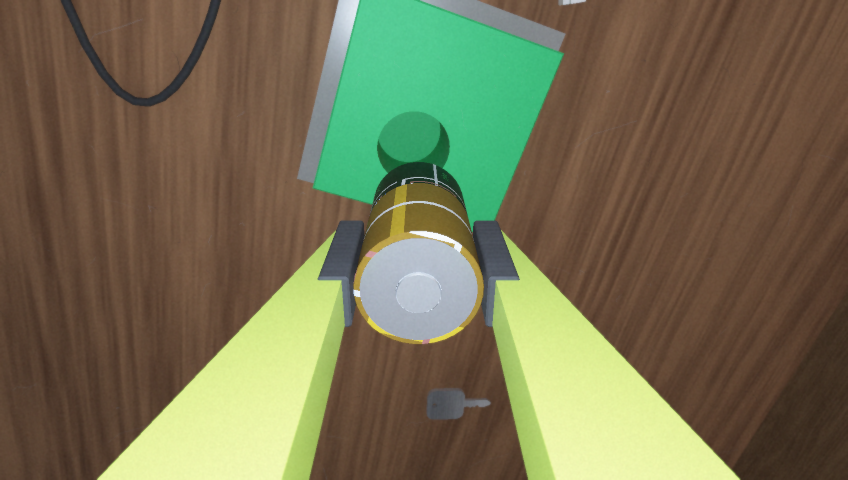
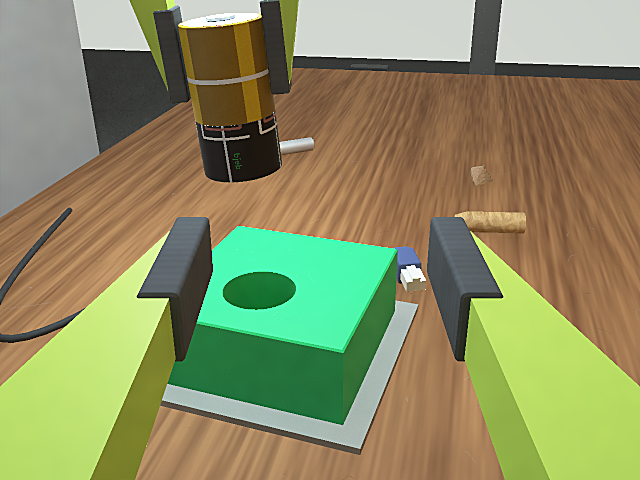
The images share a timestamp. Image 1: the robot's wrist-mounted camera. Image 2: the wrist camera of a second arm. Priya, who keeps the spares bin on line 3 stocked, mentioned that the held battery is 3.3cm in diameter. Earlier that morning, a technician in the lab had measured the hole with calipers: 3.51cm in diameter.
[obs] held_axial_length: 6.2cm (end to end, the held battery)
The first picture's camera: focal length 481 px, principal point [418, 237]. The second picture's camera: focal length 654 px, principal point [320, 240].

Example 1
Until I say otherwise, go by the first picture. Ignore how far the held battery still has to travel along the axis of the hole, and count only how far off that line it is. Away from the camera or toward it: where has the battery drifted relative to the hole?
Away from it
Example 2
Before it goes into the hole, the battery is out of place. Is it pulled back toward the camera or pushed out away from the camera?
Pushed out
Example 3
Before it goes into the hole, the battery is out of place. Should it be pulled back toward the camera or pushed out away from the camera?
Pulled back
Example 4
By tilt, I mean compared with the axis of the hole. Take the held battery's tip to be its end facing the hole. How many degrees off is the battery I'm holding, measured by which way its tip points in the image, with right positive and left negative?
4°
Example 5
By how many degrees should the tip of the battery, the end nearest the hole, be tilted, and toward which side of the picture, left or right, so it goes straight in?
4° to the left
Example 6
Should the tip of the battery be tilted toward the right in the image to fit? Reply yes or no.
no
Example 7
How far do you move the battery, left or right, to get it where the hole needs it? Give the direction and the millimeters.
3.8 mm right
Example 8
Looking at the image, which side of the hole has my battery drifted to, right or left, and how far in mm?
Left, 3.8 mm
